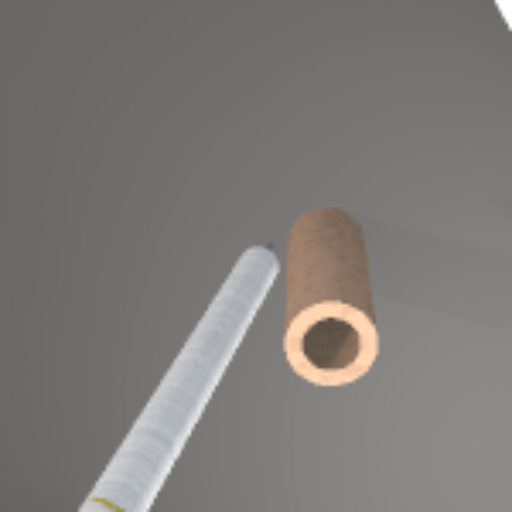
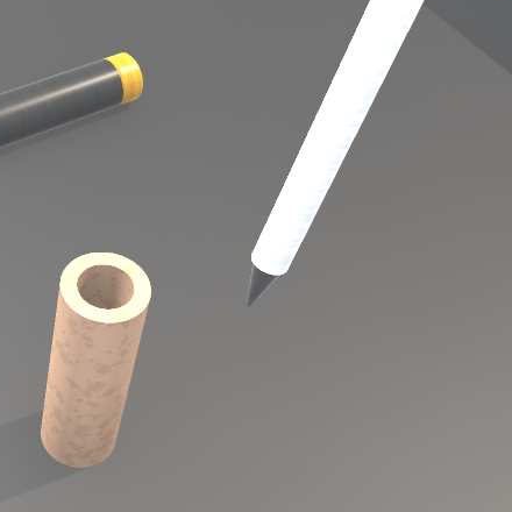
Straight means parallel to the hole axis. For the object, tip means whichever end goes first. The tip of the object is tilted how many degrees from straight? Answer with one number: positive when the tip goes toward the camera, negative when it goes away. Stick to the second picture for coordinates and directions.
+8.8°

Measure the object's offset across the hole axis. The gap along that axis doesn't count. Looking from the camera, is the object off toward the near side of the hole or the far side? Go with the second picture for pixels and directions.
Near side

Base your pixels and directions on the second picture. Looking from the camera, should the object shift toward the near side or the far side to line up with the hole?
Far side

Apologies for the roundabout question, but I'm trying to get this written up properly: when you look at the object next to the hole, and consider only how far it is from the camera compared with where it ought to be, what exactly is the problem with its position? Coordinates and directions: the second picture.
It's too close to the camera

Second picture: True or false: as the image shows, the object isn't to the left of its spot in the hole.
True

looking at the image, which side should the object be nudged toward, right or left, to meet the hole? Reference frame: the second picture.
left

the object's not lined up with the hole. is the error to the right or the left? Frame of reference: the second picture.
to the right

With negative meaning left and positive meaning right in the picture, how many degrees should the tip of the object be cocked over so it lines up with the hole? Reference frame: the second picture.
5.6°

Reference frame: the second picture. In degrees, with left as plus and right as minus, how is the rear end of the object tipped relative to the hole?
-5.6°
